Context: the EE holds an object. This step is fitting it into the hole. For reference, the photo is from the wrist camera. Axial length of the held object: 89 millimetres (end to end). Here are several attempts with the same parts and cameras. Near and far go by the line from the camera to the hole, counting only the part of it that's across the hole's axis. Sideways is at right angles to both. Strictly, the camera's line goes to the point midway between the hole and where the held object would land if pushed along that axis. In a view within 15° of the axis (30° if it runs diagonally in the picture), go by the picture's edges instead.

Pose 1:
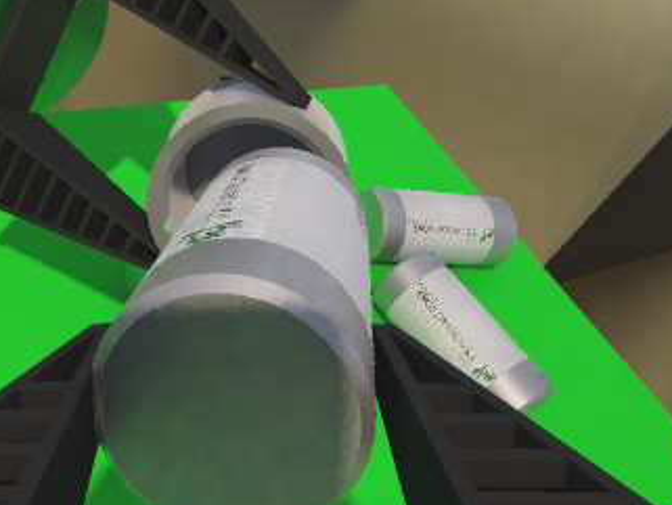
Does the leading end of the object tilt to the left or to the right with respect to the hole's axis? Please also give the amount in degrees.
5° right
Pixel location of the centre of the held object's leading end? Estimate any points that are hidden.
(282, 227)

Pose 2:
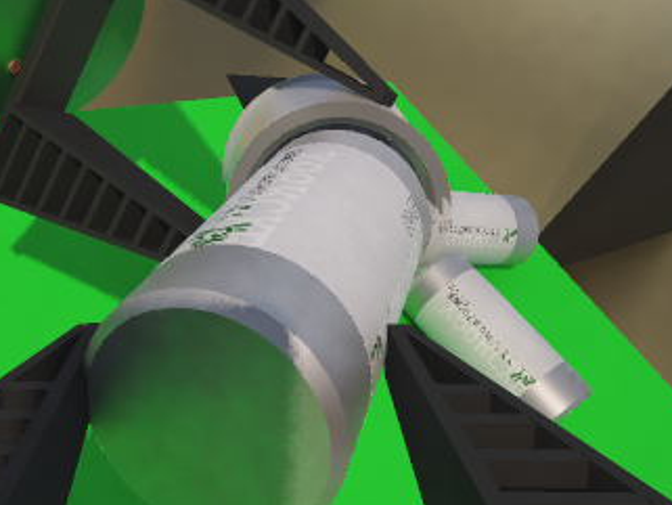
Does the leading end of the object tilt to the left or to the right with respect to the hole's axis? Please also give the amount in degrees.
20° right
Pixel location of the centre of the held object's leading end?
(341, 210)

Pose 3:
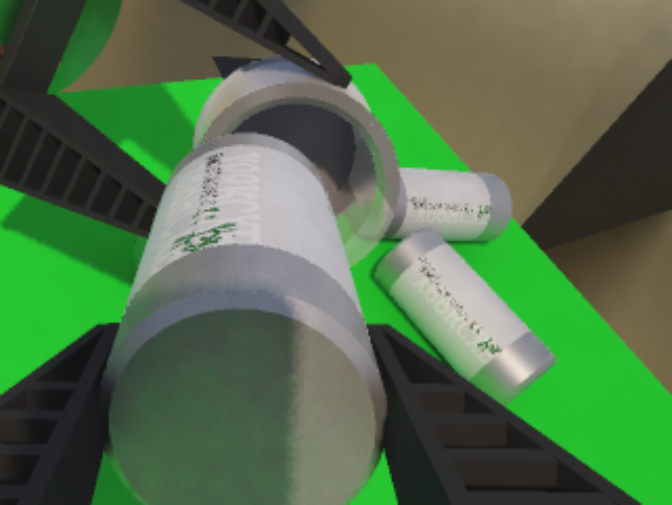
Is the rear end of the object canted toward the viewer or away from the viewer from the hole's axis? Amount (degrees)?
2° away
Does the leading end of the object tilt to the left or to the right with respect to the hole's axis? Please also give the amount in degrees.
1° right
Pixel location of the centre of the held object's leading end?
(245, 211)

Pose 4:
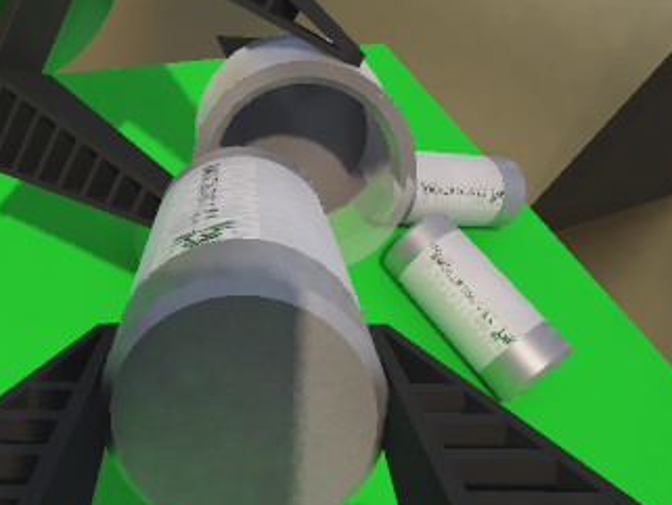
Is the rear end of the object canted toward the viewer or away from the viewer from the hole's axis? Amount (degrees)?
3° toward
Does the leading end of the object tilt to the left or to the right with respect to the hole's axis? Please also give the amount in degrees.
1° left
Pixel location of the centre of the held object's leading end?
(240, 225)

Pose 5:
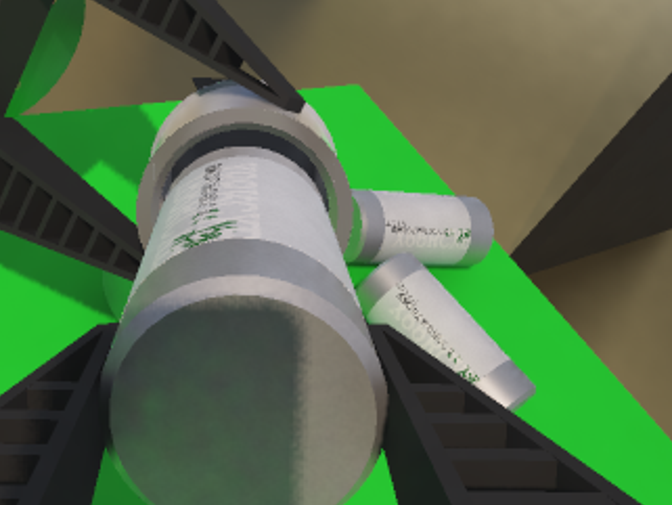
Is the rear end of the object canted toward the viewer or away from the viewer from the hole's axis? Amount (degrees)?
0°
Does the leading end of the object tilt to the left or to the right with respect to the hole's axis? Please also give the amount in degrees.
0°
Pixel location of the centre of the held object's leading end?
(243, 225)

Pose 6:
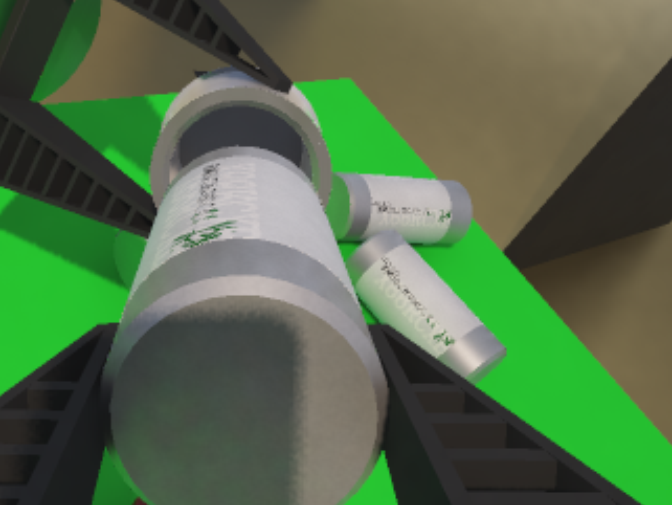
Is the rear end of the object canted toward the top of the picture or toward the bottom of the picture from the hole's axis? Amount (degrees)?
0°
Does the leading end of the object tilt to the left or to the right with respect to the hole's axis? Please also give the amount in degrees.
0°
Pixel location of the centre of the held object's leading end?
(240, 225)

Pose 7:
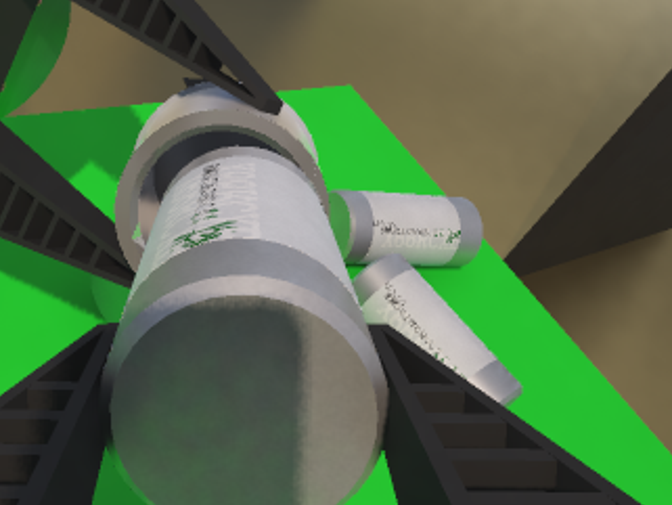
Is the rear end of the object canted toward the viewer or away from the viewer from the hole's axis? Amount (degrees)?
0°
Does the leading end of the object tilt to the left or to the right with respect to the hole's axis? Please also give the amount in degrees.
0°
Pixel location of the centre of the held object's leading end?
(240, 225)

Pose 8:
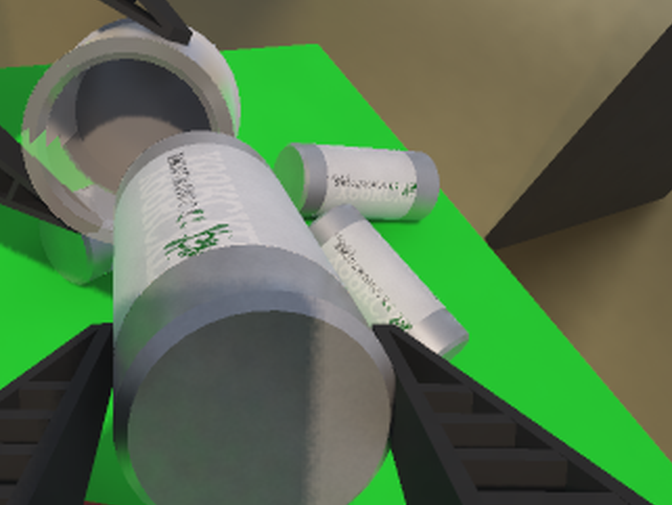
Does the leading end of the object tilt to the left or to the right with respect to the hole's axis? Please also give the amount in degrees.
9° left
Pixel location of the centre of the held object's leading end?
(198, 209)
